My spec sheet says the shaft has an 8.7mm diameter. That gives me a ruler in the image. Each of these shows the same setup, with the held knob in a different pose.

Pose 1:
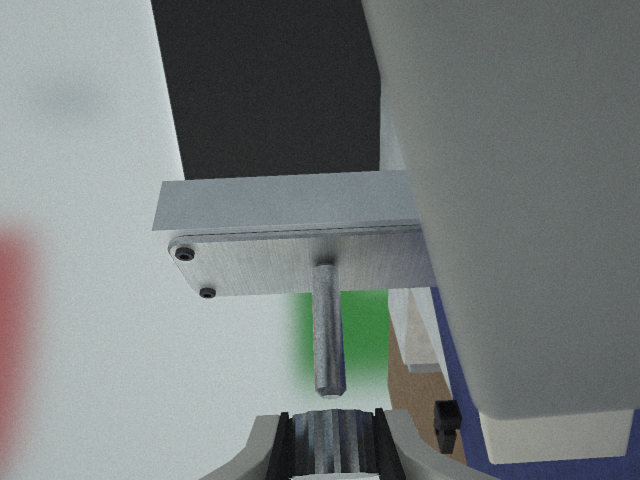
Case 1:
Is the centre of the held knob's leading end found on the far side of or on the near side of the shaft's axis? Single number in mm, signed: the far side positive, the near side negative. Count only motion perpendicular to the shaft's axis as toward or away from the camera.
0.0
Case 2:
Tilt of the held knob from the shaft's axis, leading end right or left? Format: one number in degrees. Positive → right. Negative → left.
0
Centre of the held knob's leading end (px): (332, 417)
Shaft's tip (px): (331, 397)
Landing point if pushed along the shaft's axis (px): (331, 397)

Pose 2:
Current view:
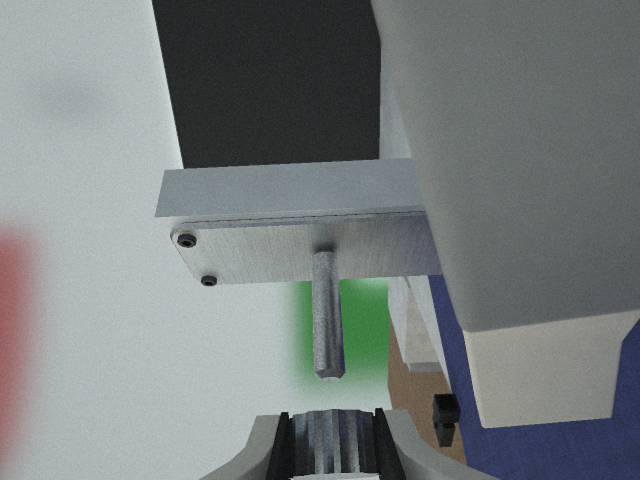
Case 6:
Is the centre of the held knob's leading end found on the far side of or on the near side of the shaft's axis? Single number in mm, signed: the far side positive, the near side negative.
0.0
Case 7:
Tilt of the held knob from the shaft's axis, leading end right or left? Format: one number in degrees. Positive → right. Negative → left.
0
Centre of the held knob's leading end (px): (332, 417)
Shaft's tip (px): (330, 379)
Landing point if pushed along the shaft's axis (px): (330, 379)

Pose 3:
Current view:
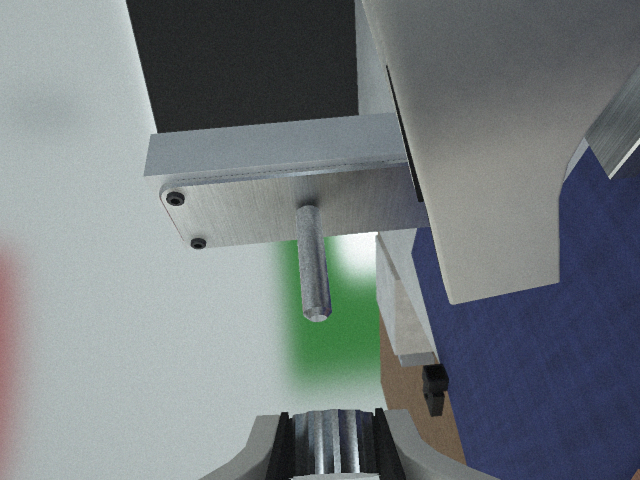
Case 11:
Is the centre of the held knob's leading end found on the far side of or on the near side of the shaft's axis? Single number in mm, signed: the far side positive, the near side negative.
2.3
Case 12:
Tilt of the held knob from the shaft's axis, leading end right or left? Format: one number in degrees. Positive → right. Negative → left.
3
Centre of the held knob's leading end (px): (332, 417)
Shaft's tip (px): (318, 318)
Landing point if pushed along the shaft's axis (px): (322, 321)

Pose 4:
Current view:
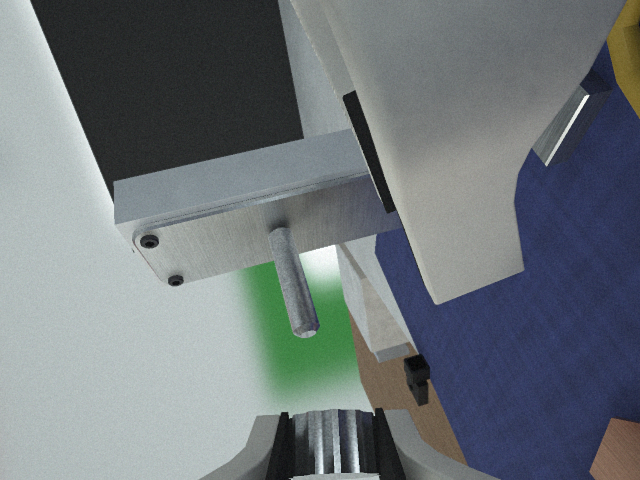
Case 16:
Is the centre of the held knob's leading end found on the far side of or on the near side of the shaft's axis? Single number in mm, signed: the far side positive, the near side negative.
-5.4
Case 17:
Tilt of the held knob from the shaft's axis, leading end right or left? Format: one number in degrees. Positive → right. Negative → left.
14
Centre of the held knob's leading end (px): (332, 417)
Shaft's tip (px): (308, 334)
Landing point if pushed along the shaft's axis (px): (306, 327)

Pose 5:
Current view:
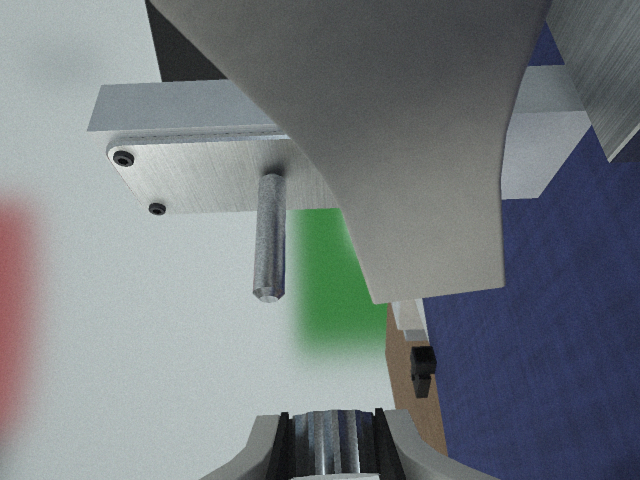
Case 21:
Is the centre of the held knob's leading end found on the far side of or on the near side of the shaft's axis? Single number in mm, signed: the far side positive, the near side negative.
12.9
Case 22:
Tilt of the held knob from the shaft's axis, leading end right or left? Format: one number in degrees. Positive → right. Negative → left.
-1
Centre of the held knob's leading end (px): (331, 418)
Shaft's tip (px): (268, 299)
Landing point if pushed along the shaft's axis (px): (327, 314)

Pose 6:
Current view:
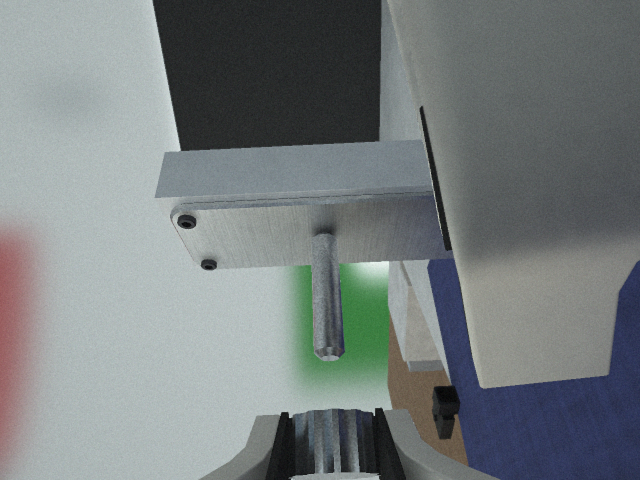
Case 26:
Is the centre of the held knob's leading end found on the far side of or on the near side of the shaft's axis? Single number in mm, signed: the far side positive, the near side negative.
2.8
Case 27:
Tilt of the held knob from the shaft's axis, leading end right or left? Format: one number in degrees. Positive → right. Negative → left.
0
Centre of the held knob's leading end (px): (332, 417)
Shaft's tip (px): (329, 358)
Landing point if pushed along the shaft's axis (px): (329, 361)

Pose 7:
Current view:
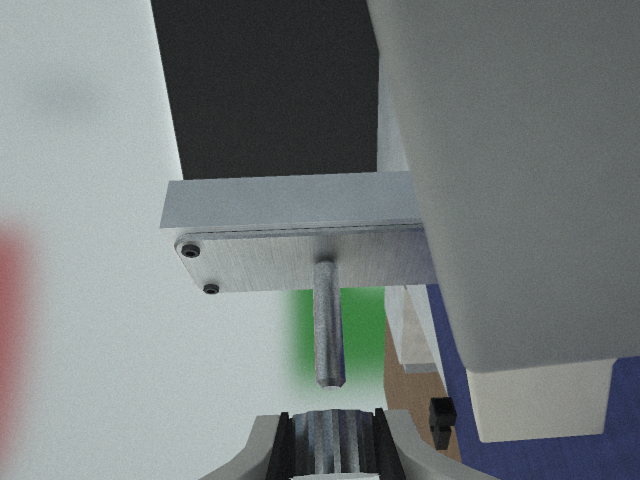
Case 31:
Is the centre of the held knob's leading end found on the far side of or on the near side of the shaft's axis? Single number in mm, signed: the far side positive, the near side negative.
-4.1
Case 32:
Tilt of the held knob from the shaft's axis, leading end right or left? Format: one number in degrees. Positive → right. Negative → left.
0
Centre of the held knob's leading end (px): (332, 417)
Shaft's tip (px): (331, 388)
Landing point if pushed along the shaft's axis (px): (330, 384)

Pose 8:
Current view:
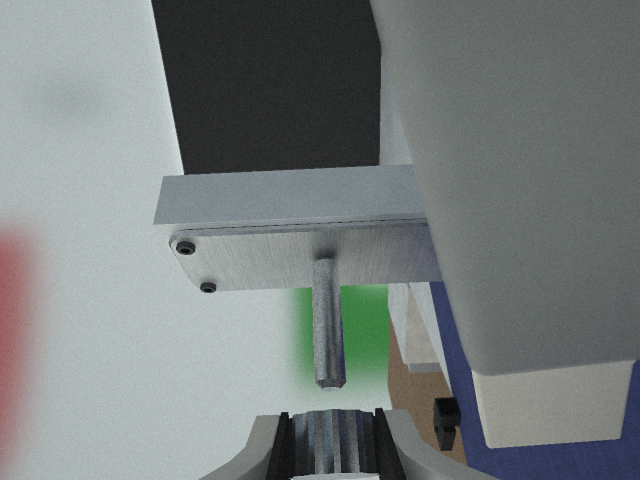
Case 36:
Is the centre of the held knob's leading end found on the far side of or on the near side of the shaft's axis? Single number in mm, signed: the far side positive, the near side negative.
0.1
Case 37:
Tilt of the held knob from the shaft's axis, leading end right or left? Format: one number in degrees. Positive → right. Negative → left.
0
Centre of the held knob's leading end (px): (332, 417)
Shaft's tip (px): (330, 389)
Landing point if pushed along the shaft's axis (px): (330, 389)
